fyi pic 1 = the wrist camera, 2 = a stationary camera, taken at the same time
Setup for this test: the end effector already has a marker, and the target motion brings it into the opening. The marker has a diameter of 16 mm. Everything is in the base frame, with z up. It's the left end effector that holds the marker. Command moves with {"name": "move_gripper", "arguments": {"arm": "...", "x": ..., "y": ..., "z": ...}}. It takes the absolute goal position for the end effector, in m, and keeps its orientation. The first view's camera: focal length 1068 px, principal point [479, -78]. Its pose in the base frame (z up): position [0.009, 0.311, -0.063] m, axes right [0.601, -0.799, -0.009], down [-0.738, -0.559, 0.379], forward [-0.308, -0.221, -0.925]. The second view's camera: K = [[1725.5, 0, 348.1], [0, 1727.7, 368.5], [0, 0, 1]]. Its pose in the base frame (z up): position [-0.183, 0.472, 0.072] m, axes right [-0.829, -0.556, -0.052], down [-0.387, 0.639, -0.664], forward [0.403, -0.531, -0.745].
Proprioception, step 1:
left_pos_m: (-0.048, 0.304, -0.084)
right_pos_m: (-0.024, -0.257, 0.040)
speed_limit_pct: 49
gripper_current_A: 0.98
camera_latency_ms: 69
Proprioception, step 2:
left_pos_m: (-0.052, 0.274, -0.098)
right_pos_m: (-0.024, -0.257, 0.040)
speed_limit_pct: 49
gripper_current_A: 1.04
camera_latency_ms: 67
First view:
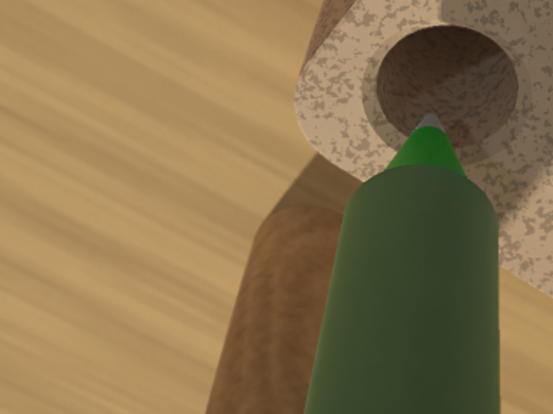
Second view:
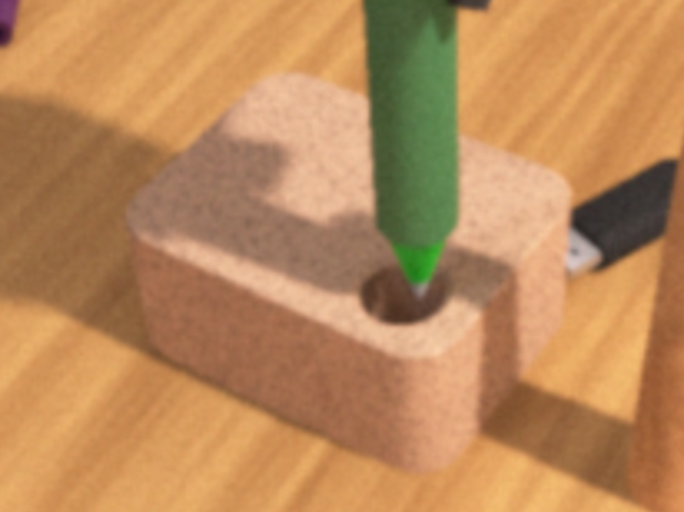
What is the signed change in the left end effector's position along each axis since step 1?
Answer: (-0.004, -0.030, -0.014)

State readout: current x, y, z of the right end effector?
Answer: (-0.024, -0.257, 0.040)

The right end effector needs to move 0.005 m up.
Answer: {"name": "move_gripper", "arguments": {"arm": "right", "x": -0.024, "y": -0.257, "z": 0.045}}

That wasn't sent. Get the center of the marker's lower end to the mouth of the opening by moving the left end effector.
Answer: {"name": "move_gripper", "arguments": {"arm": "left", "x": -0.048, "y": 0.274, "z": -0.098}}
